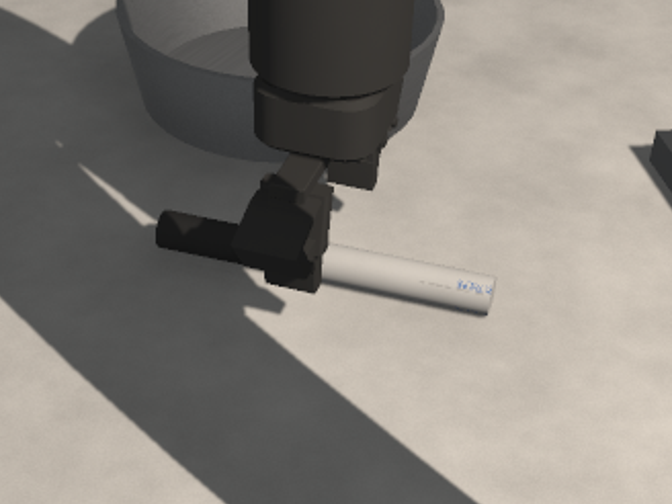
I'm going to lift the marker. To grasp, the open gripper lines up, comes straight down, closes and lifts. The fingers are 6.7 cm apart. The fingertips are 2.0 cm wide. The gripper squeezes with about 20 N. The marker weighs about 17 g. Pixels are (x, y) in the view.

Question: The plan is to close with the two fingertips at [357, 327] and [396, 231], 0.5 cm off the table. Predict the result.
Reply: It's held firmly, and lifts cleanly.
